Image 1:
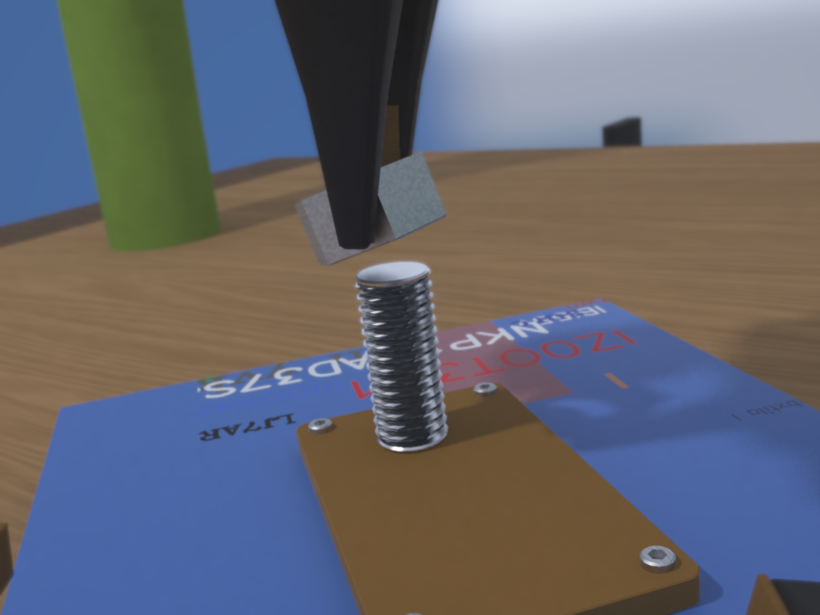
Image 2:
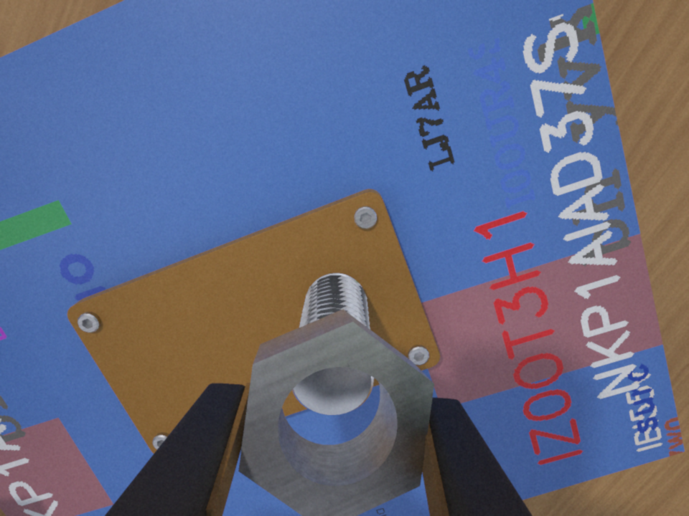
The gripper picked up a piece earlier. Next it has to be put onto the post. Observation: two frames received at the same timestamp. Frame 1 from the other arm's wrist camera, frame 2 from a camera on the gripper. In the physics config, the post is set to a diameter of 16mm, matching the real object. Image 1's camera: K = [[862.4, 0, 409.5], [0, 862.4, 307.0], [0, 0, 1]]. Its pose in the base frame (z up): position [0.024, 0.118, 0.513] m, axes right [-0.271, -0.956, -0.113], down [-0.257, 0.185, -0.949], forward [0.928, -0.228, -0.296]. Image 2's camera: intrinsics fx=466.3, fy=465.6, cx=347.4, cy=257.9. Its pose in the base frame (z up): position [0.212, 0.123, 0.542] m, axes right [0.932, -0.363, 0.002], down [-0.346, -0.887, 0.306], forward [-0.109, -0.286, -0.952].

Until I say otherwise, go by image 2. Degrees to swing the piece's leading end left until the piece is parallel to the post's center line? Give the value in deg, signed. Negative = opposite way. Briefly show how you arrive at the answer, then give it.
Leading end at (331, 395)
10 mm back along its center line: (336, 417)
If it were straight, that would be at (329, 435)
The difference has a component of 6.2 px right
At about 6.78 px/mm, that's 6.2 / 6.78 = 0.9 mm
Its back end leans asin(0.9 / 10) = 5° that way, so its leading end points left
Final answer: -5
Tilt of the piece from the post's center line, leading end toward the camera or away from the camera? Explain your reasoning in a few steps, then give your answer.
Leading end at (331, 395)
10 mm back along its center line: (336, 417)
If it were straight, that would be at (329, 435)
The difference has a component of 16.4 px toward the camera
At about 5.7 px/mm, that's 16.4 / 5.7 = 2.9 mm
Its back end leans asin(2.9 / 10) = 17° that way, so its leading end points away from the camera
Final answer: away
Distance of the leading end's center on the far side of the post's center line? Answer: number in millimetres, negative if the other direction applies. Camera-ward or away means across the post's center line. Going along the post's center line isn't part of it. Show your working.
Image 2: leading end at (331, 395), post at (331, 381)
Image 1: leading end at (381, 241), post at (392, 271)
Let g be the gap along the axis, d the offset away from image 2's camera, and s the offset to the right in image 2
s ≈ 0.0 mm
In image 2 it looks 2.3 mm out along the axis: 0.54 g + 0.84 d = 2.3
In image 1 it looks 6.4 mm out along the axis: 0.97 g - 0.05 d + 0.25 s = 6.4
Solving: g = 6.5 mm, d = -1.5 mm
Final answer: -1.5
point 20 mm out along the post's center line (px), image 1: (380, 174)
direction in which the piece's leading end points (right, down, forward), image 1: [0.38, 0.91, 0.14]
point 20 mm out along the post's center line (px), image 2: (327, 460)
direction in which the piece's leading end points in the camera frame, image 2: [-0.11, -0.02, 0.99]
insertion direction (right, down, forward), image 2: [0.00, -0.31, 0.95]
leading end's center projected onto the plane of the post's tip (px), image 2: (332, 374)
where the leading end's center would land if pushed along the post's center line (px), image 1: (385, 271)
